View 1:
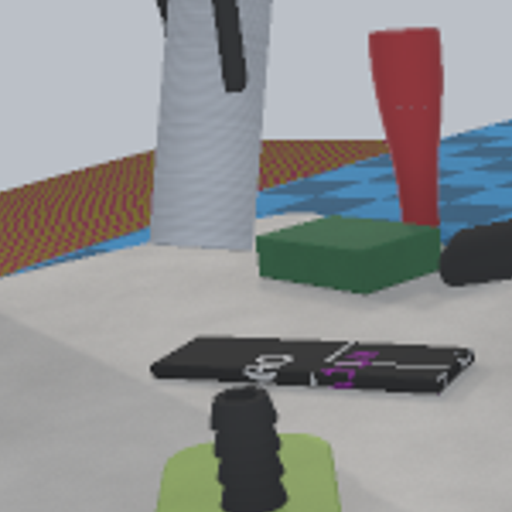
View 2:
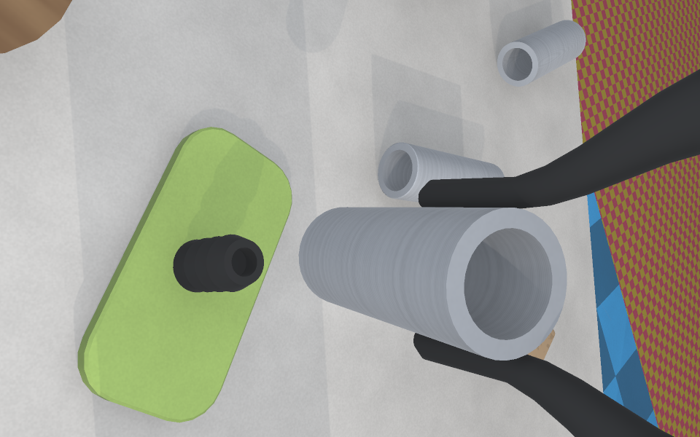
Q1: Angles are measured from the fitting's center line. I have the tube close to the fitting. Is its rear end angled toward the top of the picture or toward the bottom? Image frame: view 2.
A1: Bottom

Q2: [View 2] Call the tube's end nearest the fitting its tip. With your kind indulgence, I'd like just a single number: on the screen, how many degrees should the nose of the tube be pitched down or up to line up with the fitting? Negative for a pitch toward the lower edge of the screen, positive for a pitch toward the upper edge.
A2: -6°

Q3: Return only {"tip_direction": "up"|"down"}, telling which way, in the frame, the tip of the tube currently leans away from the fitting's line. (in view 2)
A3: {"tip_direction": "up"}

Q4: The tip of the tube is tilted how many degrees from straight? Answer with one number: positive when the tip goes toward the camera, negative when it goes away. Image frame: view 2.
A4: -16°

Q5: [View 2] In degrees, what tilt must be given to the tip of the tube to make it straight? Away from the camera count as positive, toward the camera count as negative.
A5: -16°

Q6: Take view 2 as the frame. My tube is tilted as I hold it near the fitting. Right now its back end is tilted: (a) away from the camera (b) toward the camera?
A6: b

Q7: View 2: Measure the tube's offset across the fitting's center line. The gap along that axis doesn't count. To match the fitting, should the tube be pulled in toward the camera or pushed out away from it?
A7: Pulled in

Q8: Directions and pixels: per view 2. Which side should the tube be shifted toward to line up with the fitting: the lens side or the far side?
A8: the lens side
